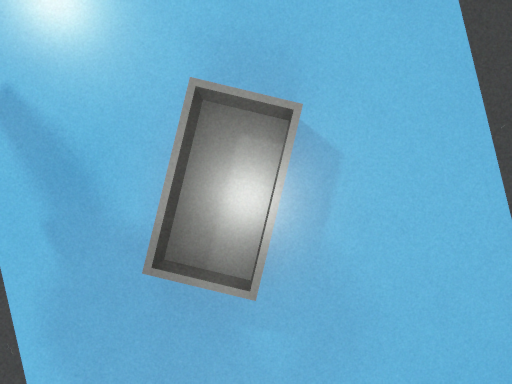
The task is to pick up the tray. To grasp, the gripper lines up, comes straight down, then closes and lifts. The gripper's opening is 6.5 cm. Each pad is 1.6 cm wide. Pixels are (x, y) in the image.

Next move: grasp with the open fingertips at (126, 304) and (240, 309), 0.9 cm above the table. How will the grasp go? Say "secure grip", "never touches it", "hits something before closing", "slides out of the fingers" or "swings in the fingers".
never touches it
